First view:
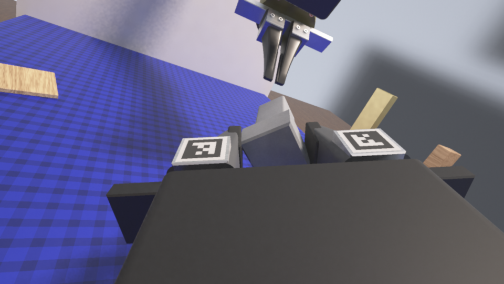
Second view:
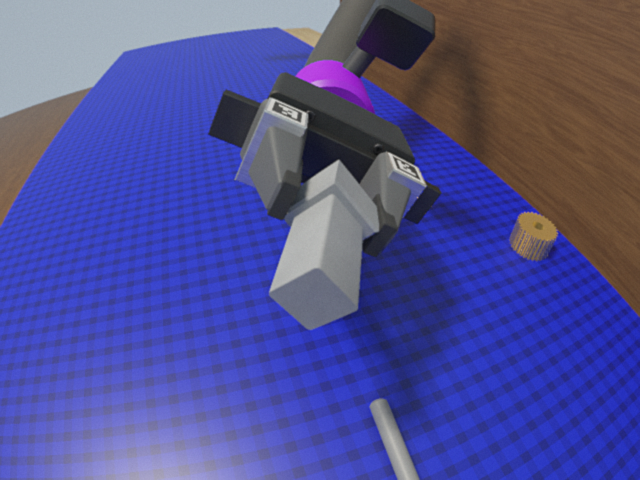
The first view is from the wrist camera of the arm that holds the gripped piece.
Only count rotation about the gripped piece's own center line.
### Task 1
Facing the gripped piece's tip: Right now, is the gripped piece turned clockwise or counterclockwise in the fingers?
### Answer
clockwise

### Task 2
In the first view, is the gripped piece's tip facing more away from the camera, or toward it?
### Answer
away
